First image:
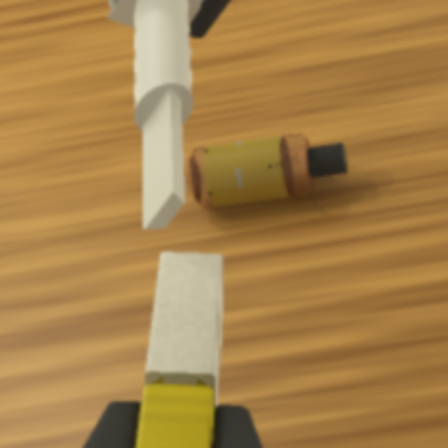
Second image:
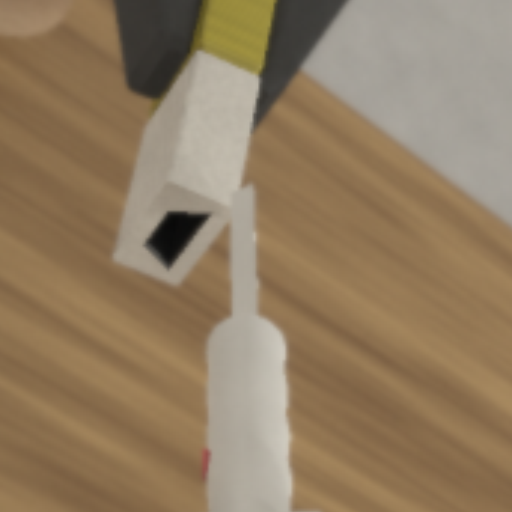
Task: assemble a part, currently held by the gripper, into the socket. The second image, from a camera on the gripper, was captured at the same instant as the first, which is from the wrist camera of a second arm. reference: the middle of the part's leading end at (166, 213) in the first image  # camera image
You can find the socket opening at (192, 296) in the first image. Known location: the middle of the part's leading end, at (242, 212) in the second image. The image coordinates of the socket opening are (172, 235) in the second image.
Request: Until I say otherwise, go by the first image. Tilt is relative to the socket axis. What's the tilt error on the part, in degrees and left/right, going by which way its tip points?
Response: 6° right
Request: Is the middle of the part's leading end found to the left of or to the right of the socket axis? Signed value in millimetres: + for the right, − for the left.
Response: -3.9
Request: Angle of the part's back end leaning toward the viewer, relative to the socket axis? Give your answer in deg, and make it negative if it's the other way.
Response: 8
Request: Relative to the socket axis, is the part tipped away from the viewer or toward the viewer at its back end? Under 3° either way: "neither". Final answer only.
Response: toward
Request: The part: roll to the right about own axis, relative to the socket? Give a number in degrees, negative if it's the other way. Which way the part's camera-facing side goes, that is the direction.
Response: 28
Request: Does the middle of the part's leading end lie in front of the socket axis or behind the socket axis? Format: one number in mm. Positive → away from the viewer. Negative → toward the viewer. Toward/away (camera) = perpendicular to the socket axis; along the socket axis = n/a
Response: -9.6
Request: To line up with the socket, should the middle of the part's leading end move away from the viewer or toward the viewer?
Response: away
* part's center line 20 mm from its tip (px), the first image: (163, 90)
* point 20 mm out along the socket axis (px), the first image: (202, 185)
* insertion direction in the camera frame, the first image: [-0.03, 0.63, -0.78]
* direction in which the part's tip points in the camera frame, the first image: [0.07, 0.74, -0.67]
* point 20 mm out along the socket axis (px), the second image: (134, 411)
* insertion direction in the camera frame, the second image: [0.09, -0.72, 0.68]
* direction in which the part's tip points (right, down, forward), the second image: [-0.07, -0.67, 0.74]
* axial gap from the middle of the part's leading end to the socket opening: 2.9 mm
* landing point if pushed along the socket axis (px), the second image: (247, 188)
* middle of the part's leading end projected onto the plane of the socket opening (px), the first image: (164, 230)
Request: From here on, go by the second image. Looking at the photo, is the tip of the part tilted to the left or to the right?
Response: To the left.
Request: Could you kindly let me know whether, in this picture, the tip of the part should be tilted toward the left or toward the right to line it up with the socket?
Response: The tip should be tilted toward the right.
